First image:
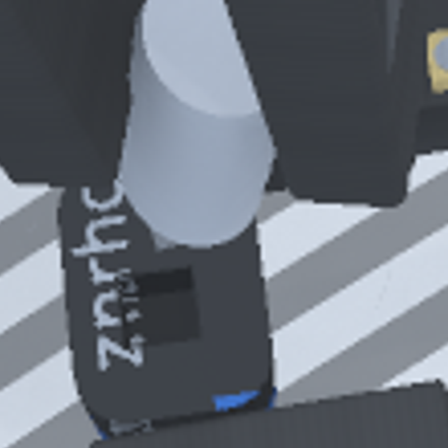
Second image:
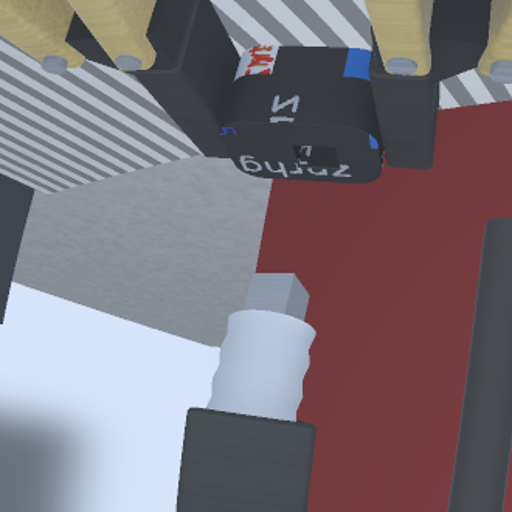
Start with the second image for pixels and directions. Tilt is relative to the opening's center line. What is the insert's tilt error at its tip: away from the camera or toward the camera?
The tip is off by 8° away from the camera.

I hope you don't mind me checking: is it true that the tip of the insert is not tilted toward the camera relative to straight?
Yes

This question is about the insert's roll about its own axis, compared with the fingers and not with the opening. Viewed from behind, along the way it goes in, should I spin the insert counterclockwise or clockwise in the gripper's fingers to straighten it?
clockwise

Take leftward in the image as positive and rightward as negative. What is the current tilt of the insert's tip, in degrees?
-4°

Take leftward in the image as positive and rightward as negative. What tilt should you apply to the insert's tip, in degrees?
4°

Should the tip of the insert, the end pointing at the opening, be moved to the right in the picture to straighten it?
No

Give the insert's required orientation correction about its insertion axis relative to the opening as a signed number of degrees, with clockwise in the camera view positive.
12°

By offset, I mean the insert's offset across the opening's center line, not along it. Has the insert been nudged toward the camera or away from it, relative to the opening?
Toward it

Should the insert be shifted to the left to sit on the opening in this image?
No
